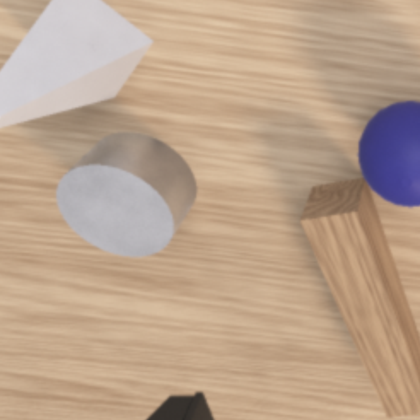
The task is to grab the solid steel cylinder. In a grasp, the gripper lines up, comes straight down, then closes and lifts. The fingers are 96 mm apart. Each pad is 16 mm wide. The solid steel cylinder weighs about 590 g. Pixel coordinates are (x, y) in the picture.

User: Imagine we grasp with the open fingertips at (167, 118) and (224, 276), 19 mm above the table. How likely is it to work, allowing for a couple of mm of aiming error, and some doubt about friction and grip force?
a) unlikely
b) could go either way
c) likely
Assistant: a
